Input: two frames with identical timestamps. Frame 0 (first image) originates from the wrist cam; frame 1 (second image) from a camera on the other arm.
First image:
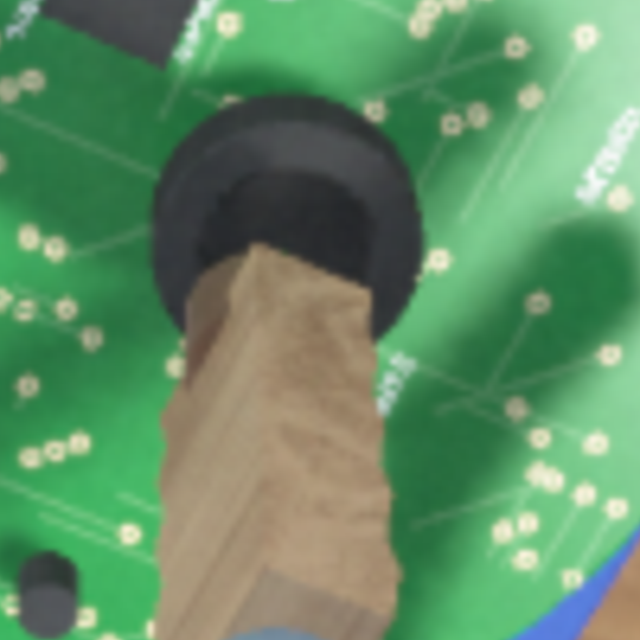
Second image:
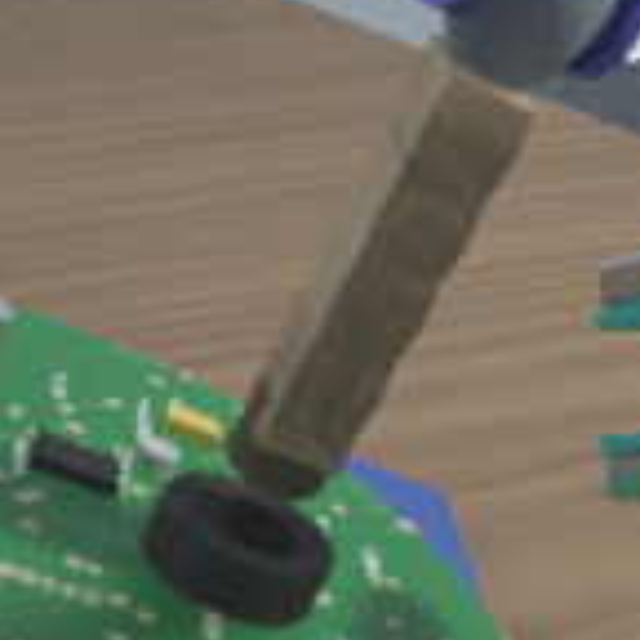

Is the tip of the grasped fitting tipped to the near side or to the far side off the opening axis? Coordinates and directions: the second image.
Far side
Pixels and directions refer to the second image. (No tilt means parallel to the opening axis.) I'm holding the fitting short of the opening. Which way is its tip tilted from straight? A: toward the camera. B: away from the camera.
B
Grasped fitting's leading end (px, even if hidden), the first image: (262, 318)
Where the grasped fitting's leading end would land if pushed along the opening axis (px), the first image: (257, 277)
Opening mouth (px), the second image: (252, 521)
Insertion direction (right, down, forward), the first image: [0.03, -0.49, 0.87]
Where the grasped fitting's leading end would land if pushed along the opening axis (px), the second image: (243, 528)
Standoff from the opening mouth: 7.8 mm
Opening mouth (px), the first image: (288, 254)
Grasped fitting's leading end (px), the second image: (272, 469)
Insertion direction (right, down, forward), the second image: [-0.45, 0.83, 0.34]
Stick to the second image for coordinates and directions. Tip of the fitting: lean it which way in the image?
Right
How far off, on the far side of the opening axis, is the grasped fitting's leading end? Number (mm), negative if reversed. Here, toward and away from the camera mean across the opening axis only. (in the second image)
-2.9
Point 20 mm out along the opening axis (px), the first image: (303, 361)
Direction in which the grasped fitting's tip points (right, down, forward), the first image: [0.06, -0.56, 0.83]
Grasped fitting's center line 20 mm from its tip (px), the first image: (266, 454)
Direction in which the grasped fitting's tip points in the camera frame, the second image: [-0.46, 0.78, 0.41]
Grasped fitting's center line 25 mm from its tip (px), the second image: (376, 273)
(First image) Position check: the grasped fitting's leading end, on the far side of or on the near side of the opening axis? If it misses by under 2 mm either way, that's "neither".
neither
